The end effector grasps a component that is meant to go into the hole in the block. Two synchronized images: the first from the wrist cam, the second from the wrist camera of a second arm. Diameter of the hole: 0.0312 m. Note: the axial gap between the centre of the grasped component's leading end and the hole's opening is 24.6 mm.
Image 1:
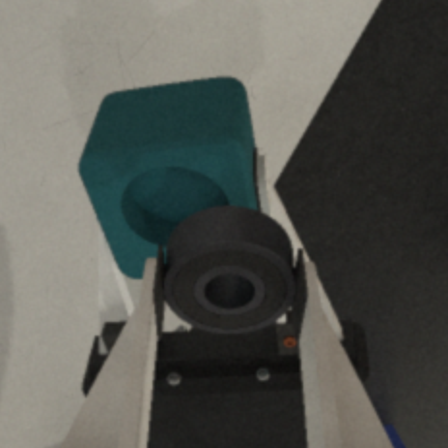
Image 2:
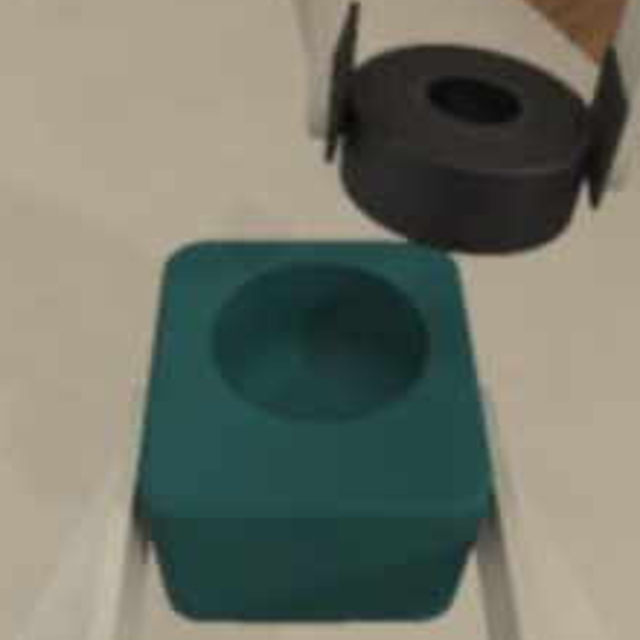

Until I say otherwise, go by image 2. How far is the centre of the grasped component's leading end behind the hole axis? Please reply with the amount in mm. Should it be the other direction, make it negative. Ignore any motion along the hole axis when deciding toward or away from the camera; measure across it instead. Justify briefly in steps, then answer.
Image 2: leading end at [458, 179], hole at [320, 336]
Image 1: leading end at [229, 255], hole at [175, 210]
Let g be the gap along the axis, d the offset away from image 2's camera, and s the offset to the right in image 2
s ≈ 16.4 mm
In image 2 it looks 21.0 mm out along the axis: 0.68 g + 0.73 d - 0.07 s = 21.0
In image 1 it looks 8.9 mm out along the axis: 0.67 g - 0.73 d - 0.14 s = 8.9
Solving: g = 24.7 mm, d = 7.3 mm
Answer: 7.3
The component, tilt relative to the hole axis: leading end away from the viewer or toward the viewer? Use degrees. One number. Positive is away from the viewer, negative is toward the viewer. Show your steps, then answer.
Leading end at [458, 179]
10 mm back along its center line: [471, 113]
If it were straight, that would be at [468, 115]
The difference has a component of 2.1 px away from the viewer
At about 4.36 px/mm, that's 2.1 / 4.36 = 0.5 mm
Its tail end leans asin(0.5 / 10) = 3° that way, so its leading end points toward the viewer
Answer: -3
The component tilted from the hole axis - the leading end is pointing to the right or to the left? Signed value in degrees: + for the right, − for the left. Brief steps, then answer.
Leading end at [458, 179]
10 mm back along its center line: [471, 113]
If it were straight, that would be at [468, 115]
The difference has a component of 3.0 px to the right
At about 8.21 px/mm, that's 3.0 / 8.21 = 0.4 mm
Its tail end leans asin(0.4 / 10) = 2° that way, so its leading end points to the left
Answer: -2
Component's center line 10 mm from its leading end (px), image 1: [229, 285]
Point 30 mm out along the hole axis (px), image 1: [163, 291]
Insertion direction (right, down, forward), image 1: [0.05, -0.76, 0.65]
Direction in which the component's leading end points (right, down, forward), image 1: [0.02, -0.73, 0.69]
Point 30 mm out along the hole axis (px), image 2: [326, 166]
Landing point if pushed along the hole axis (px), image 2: [436, 312]
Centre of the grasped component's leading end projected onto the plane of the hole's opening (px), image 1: [232, 190]
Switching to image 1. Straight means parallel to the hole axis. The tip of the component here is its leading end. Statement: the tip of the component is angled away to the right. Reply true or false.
false
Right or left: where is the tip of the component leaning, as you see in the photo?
left
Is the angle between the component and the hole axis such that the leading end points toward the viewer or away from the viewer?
Away
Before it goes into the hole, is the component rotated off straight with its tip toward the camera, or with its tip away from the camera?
It's rotated with its tip away from the camera.
